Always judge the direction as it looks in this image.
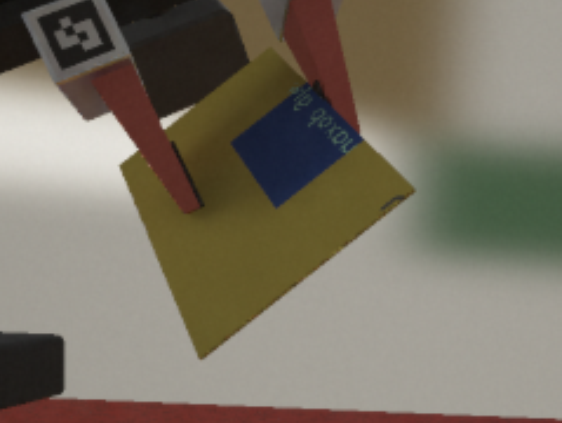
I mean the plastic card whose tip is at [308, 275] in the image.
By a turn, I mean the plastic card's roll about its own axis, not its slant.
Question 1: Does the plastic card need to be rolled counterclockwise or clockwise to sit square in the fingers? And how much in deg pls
Clockwise, 16 degrees
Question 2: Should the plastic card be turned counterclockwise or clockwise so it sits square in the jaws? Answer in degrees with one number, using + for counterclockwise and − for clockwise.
-16
